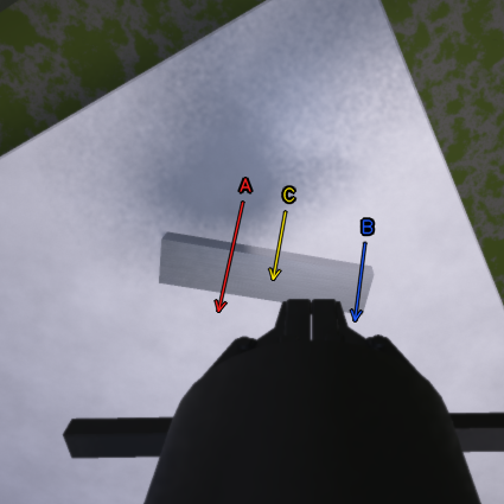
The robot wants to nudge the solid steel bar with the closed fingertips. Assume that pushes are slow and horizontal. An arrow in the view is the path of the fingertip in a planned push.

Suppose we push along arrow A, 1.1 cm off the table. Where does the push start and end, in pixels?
From (242, 202) to (218, 311)

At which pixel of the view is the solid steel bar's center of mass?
(267, 274)

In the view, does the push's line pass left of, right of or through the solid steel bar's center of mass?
Left of it

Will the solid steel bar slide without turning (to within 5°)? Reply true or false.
false
